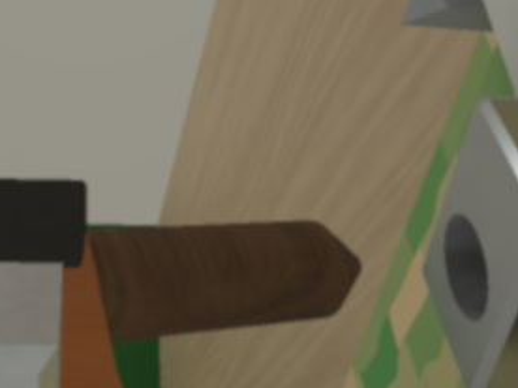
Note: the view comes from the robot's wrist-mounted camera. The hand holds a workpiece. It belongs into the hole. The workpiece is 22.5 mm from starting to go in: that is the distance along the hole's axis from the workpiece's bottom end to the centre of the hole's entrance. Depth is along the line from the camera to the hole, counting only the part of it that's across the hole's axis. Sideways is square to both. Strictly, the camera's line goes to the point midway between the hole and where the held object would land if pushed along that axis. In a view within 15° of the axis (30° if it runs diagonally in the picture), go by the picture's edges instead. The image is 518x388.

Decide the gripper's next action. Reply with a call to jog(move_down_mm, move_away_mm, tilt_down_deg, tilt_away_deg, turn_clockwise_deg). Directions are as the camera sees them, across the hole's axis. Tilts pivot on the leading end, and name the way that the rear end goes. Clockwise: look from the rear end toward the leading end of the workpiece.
jog(-0.2, 0.5, -4, 28, 0)
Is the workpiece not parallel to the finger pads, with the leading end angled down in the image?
yes
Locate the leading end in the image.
[354, 265]
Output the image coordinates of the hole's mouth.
[465, 266]
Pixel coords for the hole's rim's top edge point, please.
[457, 213]
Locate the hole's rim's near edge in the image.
[486, 266]
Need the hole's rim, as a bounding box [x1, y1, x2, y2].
[444, 213, 488, 321]
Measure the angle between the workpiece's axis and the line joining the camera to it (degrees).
45
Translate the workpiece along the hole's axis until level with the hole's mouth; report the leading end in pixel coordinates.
[466, 267]
